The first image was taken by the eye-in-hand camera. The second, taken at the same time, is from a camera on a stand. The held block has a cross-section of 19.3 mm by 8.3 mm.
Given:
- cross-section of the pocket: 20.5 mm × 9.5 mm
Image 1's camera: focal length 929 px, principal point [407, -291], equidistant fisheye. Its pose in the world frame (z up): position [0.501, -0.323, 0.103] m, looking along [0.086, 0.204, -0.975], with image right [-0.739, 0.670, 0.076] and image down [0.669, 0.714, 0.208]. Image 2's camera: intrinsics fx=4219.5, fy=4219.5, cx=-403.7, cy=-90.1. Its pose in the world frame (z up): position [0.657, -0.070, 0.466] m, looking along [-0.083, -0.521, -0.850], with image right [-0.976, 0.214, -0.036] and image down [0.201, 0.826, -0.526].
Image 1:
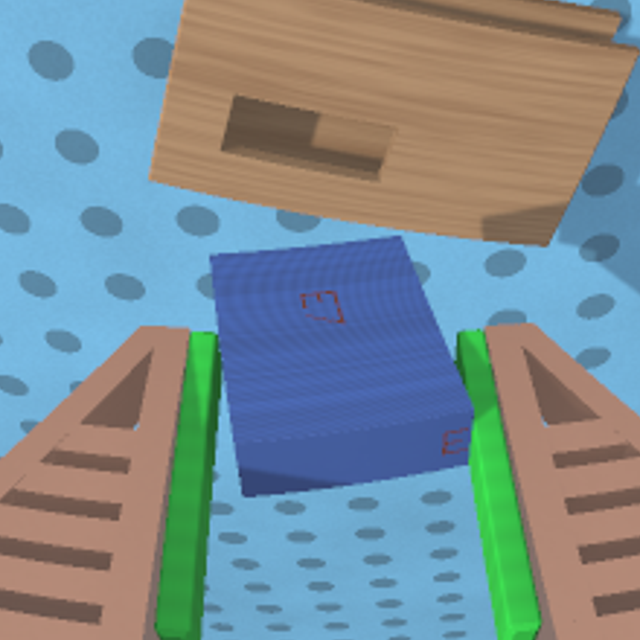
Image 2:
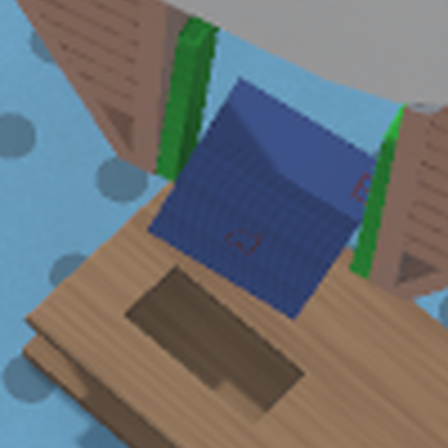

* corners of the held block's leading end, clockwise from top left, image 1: [209, 254], [400, 234], [400, 291], [216, 311]
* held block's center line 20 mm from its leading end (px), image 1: [345, 417]
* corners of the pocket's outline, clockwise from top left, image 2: [122, 314], [175, 264], [306, 373], [253, 425]
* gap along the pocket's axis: 24 mm

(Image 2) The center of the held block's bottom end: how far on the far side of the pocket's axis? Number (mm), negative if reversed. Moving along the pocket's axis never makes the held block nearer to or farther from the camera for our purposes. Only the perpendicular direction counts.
0
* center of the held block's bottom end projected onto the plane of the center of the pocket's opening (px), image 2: [217, 341]
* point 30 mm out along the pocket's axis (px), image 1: [305, 322]
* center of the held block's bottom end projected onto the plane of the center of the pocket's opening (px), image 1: [310, 137]
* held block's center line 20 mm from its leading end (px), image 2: [287, 169]
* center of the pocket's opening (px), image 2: [214, 344]
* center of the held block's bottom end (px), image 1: [307, 275]
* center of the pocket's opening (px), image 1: [308, 140]
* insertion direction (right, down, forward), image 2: [0.04, 0.53, 0.85]
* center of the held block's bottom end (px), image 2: [236, 249]
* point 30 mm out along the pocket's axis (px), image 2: [237, 227]

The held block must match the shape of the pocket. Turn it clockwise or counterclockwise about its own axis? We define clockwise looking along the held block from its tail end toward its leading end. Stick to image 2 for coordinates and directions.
clockwise

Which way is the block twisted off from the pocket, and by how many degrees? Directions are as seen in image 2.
Counterclockwise, 14°

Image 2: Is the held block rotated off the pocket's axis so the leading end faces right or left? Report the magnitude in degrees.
left, 11 deg
